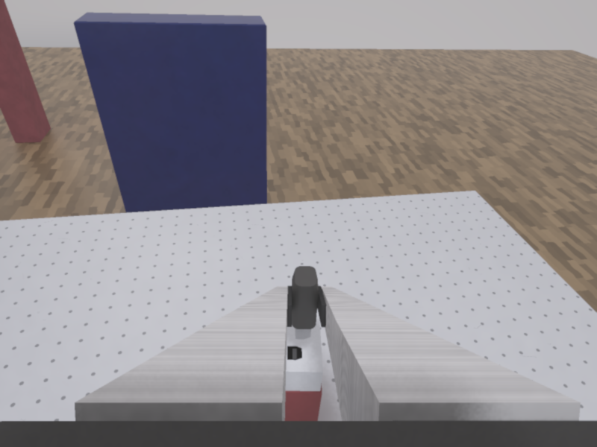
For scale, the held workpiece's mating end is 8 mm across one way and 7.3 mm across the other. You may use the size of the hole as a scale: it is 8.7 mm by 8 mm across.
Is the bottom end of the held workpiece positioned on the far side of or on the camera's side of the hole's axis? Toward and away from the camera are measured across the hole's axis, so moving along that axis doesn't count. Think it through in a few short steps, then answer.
Lower end at (302, 332), hole at (294, 352)
Gap along the axis ≈ 28.2 mm
Pushed straight in, it lands at (299, 365)
Its miss has a component of 12.1 px towards the camera
Scale that way ≈ 1.66 px/mm
Offset = 12.1 / 1.66 = 7.3 mm
So: camera's side
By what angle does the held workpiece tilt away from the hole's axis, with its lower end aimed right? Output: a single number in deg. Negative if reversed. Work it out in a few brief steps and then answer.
Lower end at (302, 332)
30 mm back along its center line: (304, 291)
If it were straight, that would be at (306, 289)
The difference has a component of 1.7 px left
At about 2.31 px/mm, that's 1.7 / 2.31 = 0.7 mm
Its back end leans asin(0.7 / 30) = 1° that way, so its lower end points right
So: 1
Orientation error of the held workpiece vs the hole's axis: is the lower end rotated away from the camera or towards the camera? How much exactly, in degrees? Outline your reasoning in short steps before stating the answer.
Lower end at (302, 332)
30 mm back along its center line: (304, 291)
If it were straight, that would be at (306, 289)
The difference has a component of 2.1 px towards the camera
At about 1.71 px/mm, that's 2.1 / 1.71 = 1.2 mm
Its back end leans asin(1.2 / 30) = 2° that way, so its lower end points away from the camera
So: 2° away
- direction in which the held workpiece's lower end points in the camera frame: [-0.02, 0.77, 0.64]
